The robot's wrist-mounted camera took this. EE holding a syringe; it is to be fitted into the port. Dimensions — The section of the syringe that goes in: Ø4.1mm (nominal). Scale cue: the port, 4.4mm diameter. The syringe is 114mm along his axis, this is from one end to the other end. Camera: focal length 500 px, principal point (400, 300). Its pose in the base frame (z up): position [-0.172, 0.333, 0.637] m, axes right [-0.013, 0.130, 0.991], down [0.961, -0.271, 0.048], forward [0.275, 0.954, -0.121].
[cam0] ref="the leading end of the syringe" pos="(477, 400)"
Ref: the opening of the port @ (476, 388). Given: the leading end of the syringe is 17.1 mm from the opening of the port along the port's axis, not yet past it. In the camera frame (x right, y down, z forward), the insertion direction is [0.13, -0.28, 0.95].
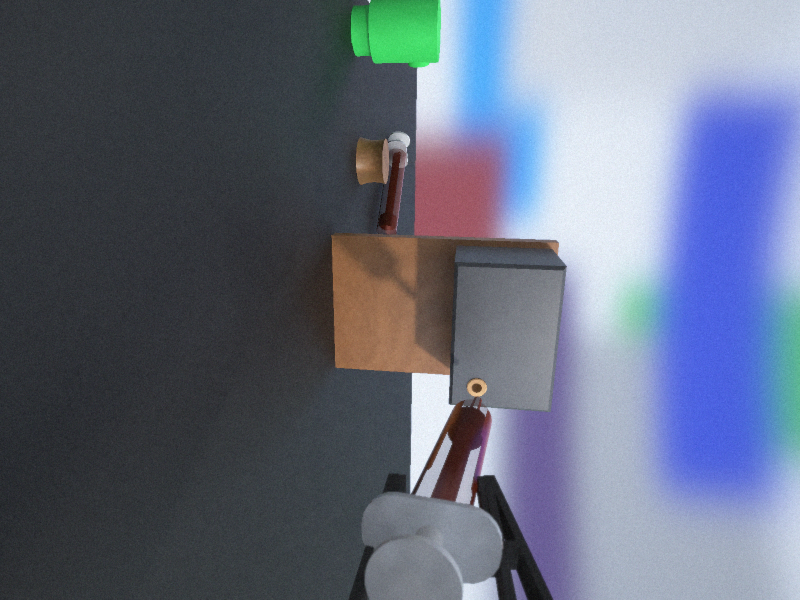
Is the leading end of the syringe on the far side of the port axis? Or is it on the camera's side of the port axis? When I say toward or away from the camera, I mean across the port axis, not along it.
camera's side
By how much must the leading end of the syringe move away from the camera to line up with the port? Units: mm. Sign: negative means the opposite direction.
3.3
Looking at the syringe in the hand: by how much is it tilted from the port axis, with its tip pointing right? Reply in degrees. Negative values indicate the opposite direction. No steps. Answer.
6
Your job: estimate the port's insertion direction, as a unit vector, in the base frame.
[-0.01, 1.00, 0.00]
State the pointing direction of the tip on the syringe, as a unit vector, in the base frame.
[0.18, 0.98, 0.12]
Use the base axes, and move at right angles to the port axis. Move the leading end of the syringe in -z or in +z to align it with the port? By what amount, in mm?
+z, 0.1 mm
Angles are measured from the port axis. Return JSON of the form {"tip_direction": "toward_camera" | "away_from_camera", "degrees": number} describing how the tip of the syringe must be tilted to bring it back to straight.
{"tip_direction": "toward_camera", "degrees": 12}
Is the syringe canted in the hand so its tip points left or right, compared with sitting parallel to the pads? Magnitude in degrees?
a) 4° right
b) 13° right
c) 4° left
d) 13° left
b
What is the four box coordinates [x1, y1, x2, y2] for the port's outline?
[471, 383, 481, 392]
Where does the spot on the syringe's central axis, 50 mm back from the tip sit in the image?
(460, 448)
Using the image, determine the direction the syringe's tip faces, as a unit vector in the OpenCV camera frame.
[0.25, -0.09, 0.96]
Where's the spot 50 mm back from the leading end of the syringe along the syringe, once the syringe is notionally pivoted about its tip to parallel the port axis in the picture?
(480, 480)
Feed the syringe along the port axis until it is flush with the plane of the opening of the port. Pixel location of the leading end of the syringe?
(476, 381)
